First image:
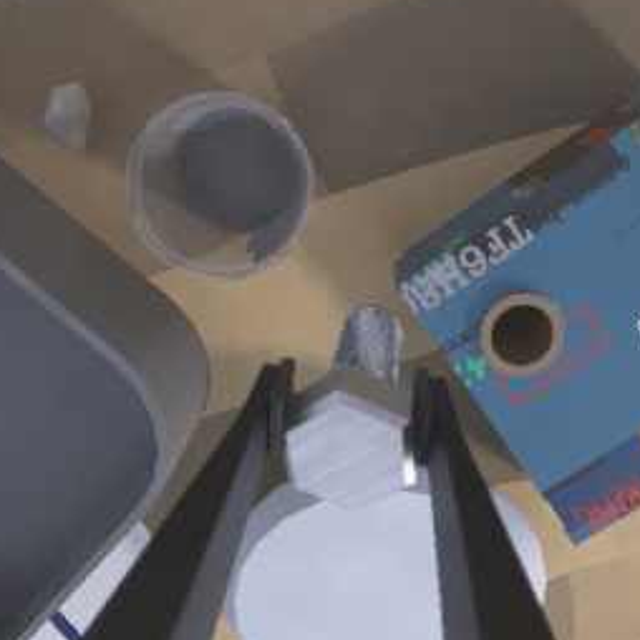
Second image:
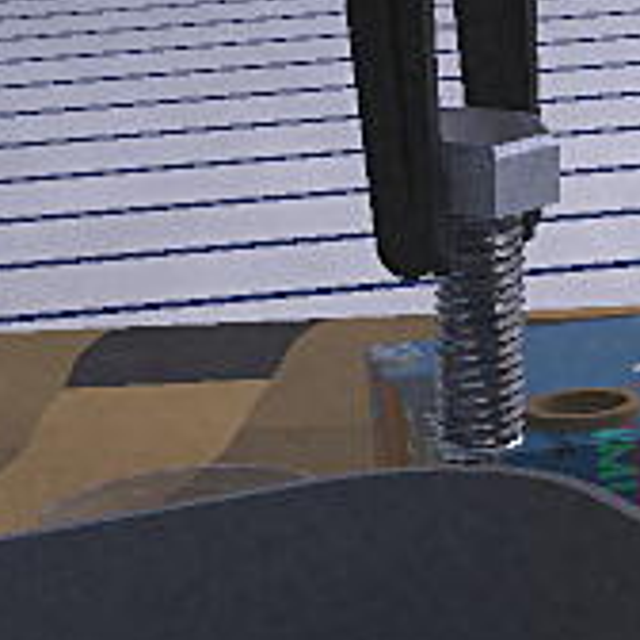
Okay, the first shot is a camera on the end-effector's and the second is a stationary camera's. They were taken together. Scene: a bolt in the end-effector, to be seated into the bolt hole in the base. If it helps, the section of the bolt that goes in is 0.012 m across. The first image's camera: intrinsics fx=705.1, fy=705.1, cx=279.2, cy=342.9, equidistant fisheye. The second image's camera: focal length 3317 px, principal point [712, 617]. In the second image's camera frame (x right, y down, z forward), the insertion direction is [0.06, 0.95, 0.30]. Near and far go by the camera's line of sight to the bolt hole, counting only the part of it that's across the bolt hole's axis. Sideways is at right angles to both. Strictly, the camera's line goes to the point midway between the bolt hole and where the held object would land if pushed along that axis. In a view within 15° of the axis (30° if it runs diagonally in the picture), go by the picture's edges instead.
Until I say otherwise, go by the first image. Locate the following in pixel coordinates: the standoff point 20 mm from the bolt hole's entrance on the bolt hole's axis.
[544, 372]

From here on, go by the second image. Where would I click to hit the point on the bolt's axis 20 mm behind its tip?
[479, 297]

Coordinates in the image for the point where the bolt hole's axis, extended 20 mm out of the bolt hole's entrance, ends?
[572, 262]

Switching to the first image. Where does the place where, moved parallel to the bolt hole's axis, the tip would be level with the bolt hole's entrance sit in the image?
[372, 327]

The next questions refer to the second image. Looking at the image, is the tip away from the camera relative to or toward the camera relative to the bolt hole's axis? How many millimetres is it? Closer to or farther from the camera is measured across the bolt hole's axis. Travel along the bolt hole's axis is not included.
26.8 mm toward

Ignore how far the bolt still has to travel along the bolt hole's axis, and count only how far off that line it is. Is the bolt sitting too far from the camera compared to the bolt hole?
No

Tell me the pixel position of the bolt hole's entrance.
[582, 402]

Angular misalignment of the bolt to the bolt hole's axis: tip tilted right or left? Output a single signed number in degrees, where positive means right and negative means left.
-4

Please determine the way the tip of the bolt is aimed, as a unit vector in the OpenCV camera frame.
[-0.03, 0.91, 0.41]

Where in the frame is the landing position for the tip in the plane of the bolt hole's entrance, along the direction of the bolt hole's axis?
[481, 458]

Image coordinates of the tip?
[480, 440]

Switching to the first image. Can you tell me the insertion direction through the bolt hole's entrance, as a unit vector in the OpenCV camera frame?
[0.13, -0.33, 0.93]

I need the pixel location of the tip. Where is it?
[372, 331]

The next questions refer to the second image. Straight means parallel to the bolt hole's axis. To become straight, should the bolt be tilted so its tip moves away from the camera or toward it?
It should be tilted so its tip moves toward the camera.

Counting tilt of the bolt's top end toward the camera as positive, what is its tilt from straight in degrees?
7°

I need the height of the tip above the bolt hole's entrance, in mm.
2.5

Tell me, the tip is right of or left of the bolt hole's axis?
Left

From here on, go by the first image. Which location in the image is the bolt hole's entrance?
[522, 335]

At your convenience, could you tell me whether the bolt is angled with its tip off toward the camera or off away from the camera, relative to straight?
Toward

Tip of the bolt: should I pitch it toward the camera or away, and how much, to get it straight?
Away, 5°
